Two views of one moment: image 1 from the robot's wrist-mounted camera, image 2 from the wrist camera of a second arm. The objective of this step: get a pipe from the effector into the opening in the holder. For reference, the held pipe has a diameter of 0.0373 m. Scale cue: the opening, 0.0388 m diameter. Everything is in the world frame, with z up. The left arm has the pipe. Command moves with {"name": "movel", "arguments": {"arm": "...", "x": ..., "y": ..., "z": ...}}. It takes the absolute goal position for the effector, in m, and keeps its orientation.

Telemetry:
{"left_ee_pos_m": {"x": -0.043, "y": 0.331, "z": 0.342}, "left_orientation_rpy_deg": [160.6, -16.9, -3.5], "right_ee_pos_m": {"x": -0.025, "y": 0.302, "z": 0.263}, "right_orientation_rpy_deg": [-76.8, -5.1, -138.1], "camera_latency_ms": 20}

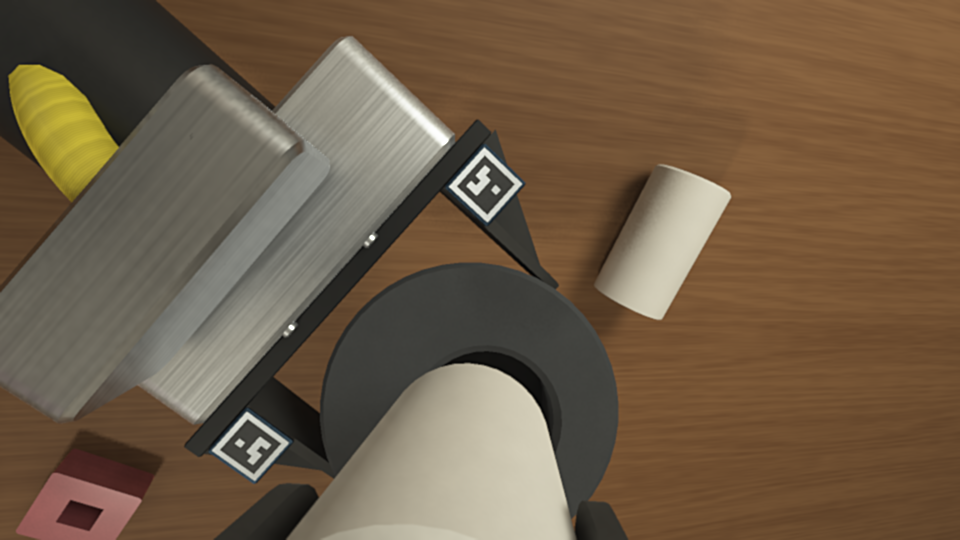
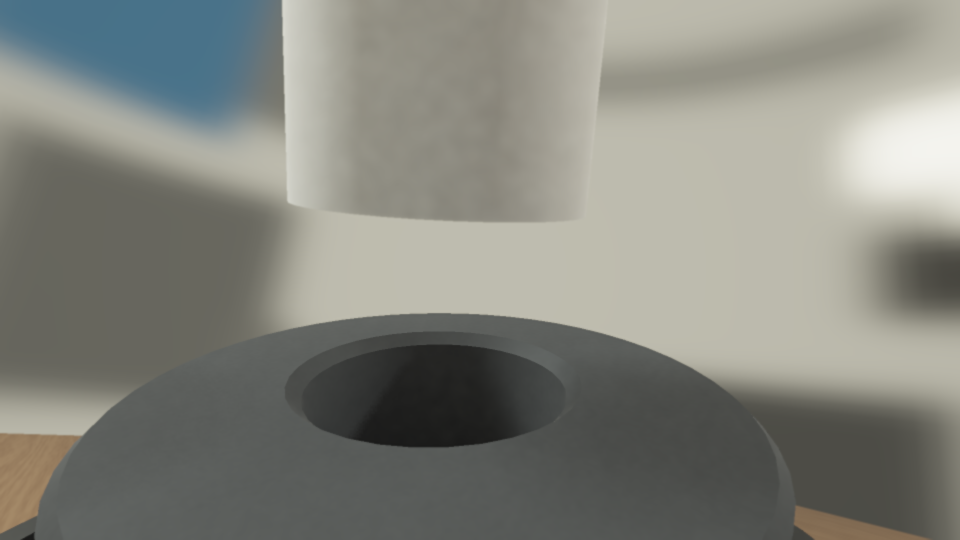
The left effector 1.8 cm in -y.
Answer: {"name": "movel", "arguments": {"arm": "left", "x": -0.043, "y": 0.313, "z": 0.342}}
